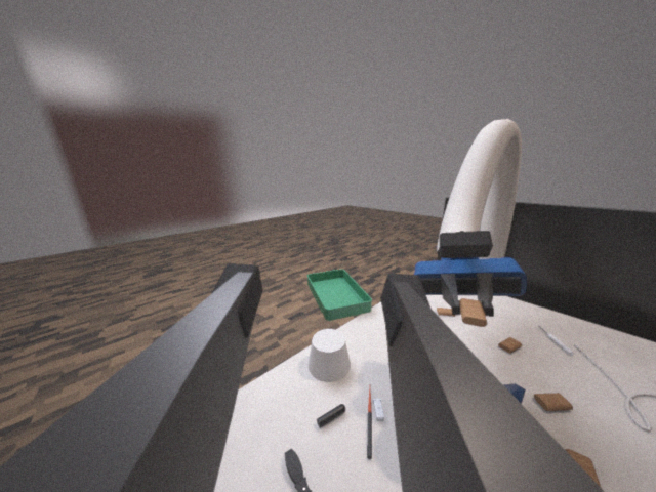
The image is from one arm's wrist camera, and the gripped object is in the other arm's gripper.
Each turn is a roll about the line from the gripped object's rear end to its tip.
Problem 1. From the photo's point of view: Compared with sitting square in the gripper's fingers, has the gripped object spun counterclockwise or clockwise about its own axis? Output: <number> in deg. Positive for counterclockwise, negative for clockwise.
-11
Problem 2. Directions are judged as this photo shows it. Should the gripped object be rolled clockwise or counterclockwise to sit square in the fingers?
counterclockwise
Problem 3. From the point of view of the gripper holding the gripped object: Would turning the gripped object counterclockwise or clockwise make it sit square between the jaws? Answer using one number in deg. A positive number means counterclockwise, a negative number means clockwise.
-11
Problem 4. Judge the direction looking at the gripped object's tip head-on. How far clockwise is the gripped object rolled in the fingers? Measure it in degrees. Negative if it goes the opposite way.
11
